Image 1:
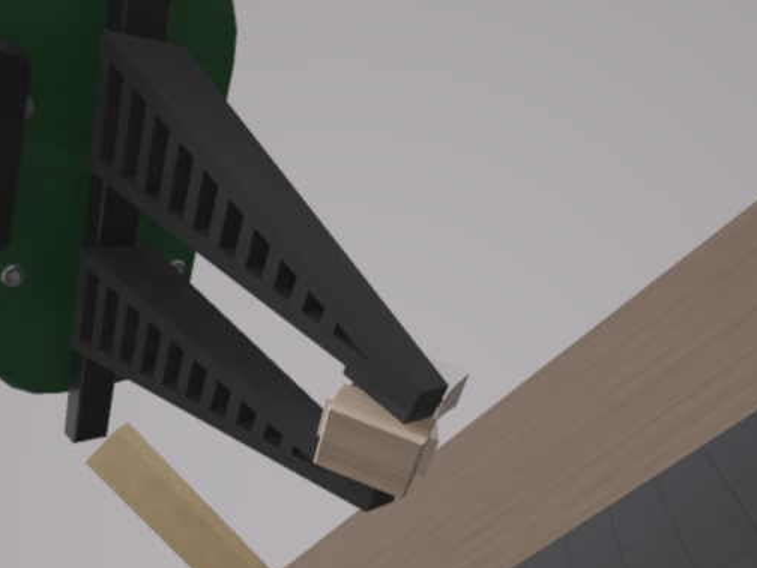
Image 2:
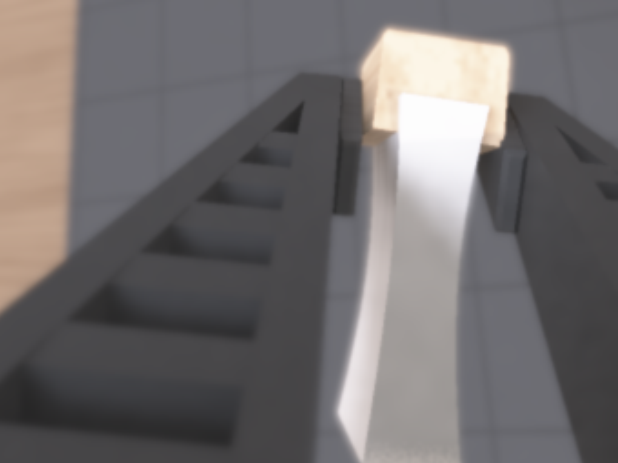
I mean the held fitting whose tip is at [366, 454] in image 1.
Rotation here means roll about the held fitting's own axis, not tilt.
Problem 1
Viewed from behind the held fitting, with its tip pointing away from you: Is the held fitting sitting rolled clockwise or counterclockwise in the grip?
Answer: Clockwise
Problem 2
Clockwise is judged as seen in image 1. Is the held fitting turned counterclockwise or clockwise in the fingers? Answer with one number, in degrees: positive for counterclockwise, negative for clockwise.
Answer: 4
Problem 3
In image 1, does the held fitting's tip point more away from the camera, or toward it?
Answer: Toward
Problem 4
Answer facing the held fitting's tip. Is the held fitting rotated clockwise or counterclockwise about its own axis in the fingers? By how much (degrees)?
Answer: 4° counterclockwise
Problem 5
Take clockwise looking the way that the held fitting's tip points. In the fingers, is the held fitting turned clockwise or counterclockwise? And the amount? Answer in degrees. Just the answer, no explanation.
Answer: 4° clockwise
